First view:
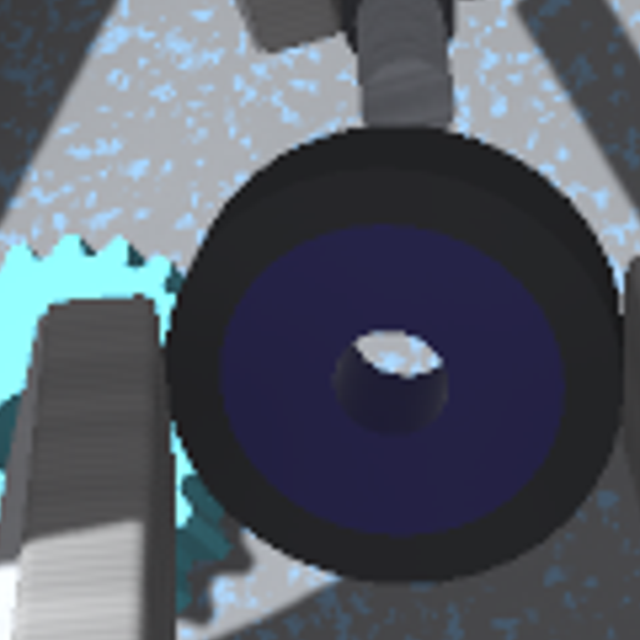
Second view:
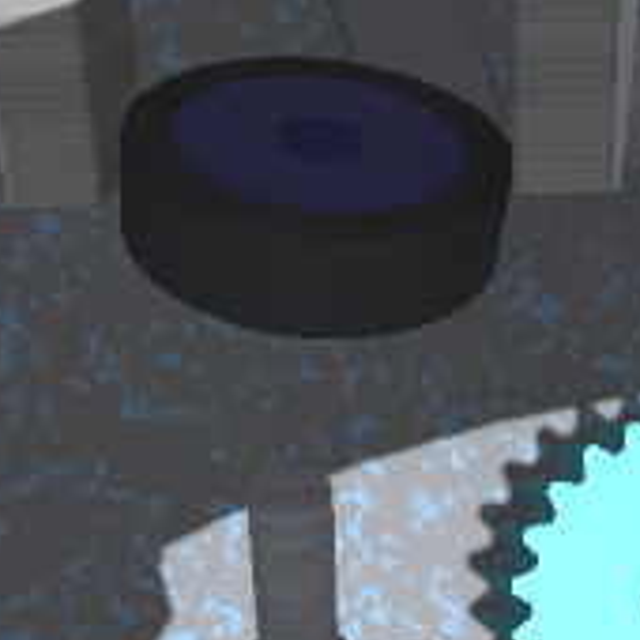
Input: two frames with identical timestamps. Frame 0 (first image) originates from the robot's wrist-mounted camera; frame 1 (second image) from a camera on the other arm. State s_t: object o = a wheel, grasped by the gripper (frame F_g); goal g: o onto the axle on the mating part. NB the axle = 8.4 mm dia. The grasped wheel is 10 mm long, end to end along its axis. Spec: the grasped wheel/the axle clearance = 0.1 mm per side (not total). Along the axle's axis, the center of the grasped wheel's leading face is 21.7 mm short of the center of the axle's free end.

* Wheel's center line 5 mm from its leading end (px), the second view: (314, 190)
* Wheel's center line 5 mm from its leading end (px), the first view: (397, 354)
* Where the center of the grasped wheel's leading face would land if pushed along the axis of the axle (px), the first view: (395, 206)
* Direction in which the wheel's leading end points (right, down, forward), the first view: [0.10, -0.33, 0.94]
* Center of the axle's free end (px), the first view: (407, 105)
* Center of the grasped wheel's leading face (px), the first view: (404, 326)
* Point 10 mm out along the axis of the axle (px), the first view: (412, 153)
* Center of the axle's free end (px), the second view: (289, 491)
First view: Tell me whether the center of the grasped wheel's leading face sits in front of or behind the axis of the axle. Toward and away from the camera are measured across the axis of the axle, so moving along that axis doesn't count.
Behind
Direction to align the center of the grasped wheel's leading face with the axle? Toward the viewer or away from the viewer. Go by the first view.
Toward
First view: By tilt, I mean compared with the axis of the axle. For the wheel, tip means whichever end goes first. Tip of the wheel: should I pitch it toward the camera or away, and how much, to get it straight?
Toward, 4°
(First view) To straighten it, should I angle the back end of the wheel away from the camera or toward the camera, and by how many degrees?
Away from the camera, 4 degrees
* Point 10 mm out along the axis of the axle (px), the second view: (284, 402)
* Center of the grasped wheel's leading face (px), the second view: (309, 239)
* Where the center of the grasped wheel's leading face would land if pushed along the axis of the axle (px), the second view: (317, 436)
